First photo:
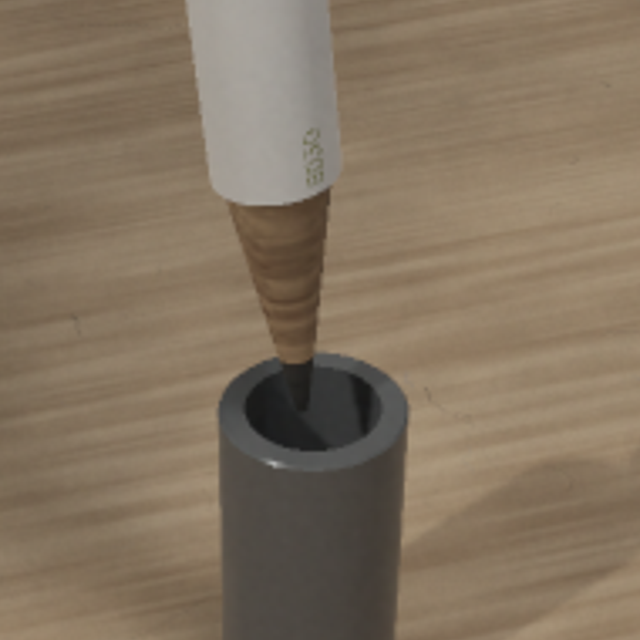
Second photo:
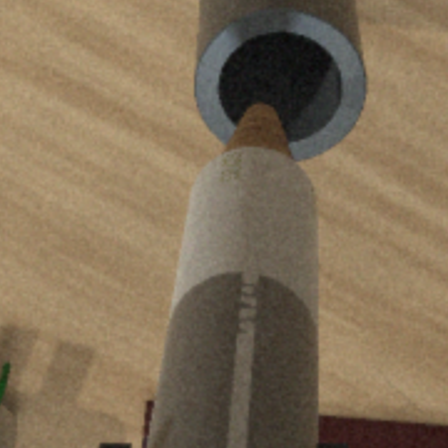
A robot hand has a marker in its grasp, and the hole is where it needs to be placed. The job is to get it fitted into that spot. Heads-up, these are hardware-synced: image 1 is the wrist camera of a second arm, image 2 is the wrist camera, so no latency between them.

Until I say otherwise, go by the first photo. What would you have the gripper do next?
Tilt the marker's back end 5.9° right, pivoting on its leading end. Shift the marker 0.16 cm right and 0.23 cm to the far side. Then guide it straight in.
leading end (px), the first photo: (302, 408)
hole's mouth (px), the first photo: (313, 407)
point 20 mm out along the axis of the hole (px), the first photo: (315, 290)
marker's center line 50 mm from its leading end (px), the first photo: (266, 84)
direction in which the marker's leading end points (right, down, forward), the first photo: [0.13, 0.70, 0.70]
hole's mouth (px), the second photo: (280, 88)
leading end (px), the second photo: (263, 94)
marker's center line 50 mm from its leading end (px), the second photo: (249, 251)
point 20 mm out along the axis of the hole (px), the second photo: (282, 154)
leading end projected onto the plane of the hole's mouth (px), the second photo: (263, 90)
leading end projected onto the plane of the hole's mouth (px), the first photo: (302, 417)
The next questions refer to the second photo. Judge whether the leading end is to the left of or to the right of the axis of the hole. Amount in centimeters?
left, 0.28 cm
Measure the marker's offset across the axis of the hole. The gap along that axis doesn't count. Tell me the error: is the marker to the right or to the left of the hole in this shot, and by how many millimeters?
To the left, 2.8 millimeters
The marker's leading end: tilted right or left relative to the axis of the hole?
right
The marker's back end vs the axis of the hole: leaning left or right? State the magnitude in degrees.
left, 2.2°
